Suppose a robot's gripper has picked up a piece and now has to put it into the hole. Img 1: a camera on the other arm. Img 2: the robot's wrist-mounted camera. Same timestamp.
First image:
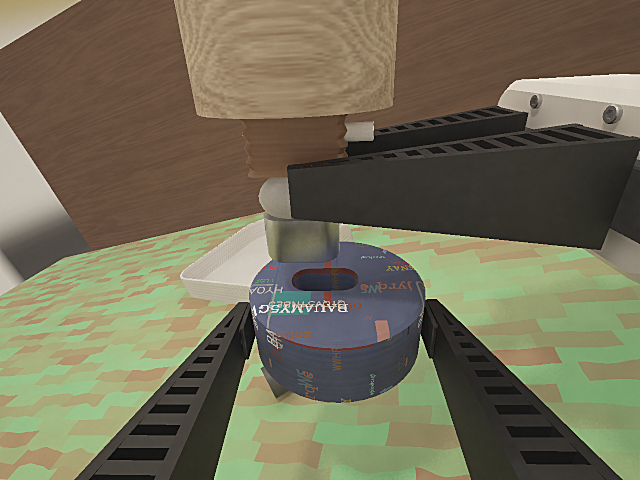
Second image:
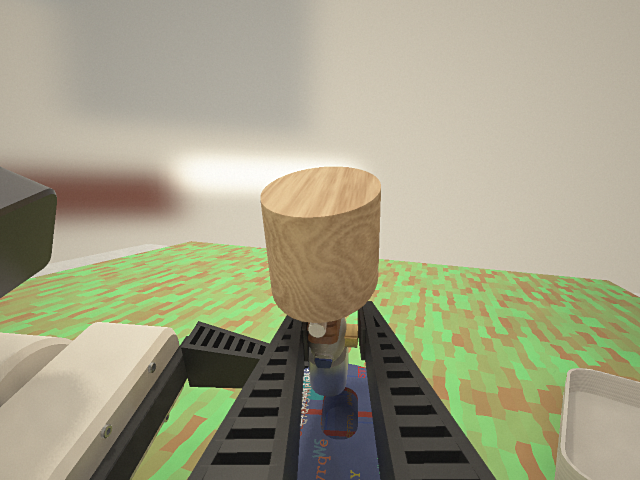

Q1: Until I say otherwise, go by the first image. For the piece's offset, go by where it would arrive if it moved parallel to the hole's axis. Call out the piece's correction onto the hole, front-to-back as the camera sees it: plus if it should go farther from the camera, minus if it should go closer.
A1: +4 mm
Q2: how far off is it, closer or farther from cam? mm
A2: closer, 4 mm
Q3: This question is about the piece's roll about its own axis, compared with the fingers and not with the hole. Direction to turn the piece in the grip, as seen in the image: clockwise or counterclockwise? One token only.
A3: counterclockwise
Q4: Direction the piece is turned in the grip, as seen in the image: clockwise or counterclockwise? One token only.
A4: clockwise
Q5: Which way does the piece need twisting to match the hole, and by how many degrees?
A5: Counterclockwise, 2.7°
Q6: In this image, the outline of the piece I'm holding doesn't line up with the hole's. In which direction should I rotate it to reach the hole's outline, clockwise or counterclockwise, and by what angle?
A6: Counterclockwise, 2.7°.
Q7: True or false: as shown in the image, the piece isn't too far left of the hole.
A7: False
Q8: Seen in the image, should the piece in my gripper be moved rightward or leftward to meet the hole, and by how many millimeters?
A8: Rightward, 7 mm
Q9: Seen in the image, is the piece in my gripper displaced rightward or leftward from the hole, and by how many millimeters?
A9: Leftward, 7 mm
